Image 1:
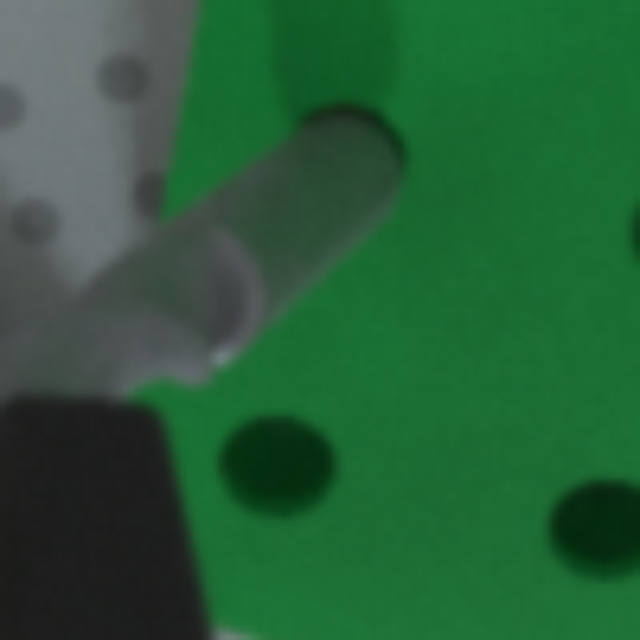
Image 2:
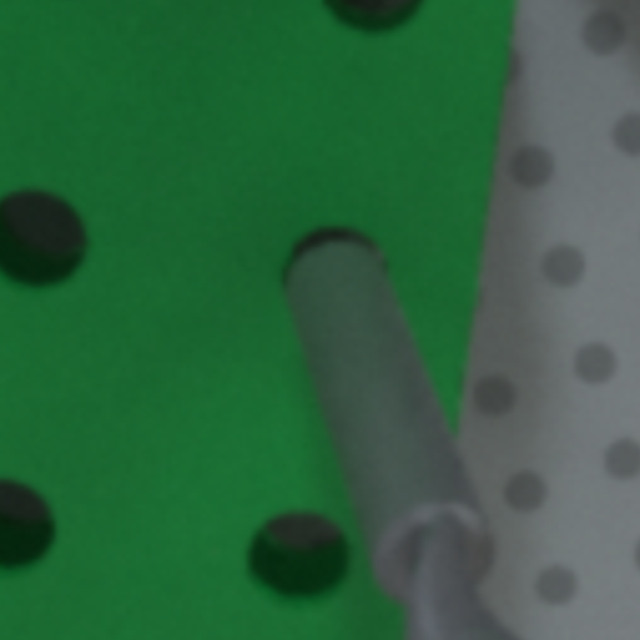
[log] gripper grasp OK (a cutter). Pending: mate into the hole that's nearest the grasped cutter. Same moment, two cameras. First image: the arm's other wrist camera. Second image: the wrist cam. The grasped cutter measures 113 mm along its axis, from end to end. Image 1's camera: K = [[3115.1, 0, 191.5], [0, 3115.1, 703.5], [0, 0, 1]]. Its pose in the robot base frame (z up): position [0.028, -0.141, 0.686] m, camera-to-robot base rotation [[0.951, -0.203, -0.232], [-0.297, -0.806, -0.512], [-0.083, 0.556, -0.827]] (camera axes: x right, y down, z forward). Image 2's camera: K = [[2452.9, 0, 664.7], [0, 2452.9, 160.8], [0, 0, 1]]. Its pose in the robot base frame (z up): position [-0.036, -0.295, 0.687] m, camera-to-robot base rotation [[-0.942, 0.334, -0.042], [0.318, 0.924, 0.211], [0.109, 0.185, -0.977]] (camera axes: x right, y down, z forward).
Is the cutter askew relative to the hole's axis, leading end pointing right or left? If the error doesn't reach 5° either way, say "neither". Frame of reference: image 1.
Right
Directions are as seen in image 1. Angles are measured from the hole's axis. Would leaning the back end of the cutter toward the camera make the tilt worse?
Yes
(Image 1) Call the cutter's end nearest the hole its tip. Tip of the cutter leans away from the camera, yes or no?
Yes
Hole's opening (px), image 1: [343, 162]
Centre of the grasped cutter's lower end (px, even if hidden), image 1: [342, 174]
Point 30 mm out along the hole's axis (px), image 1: [326, 325]
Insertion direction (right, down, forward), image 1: [0.08, -0.56, 0.83]
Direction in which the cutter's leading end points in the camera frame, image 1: [0.25, -0.32, 0.91]
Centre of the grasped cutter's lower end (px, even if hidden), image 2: [334, 283]
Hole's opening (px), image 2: [335, 277]
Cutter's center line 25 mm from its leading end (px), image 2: [380, 407]
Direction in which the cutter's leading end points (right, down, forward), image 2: [-0.28, -0.41, 0.87]
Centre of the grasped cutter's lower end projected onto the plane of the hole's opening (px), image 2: [335, 277]
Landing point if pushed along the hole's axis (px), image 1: [343, 162]
